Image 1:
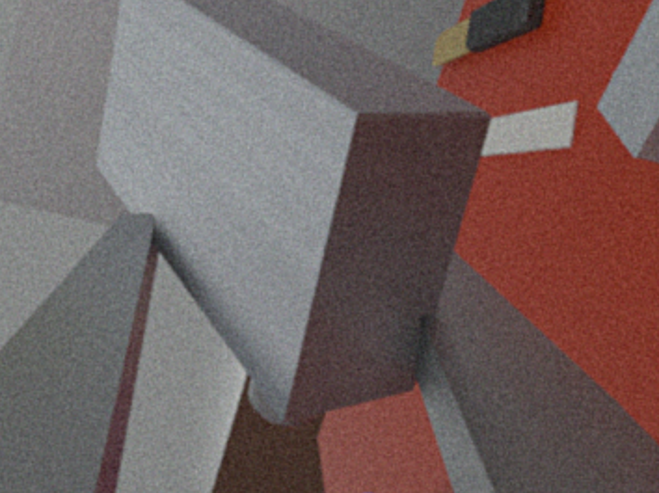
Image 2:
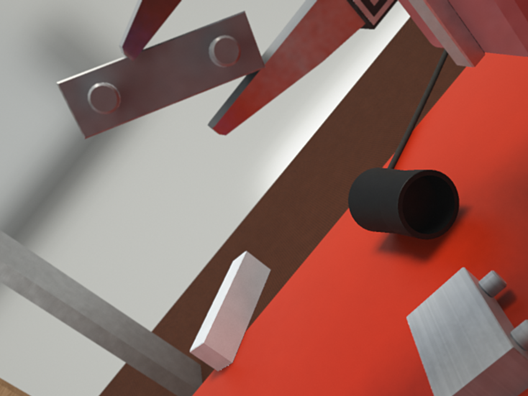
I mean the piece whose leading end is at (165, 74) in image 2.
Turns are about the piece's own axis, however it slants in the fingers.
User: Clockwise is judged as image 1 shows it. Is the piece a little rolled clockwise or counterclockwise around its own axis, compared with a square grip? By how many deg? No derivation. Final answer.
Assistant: 28° counterclockwise
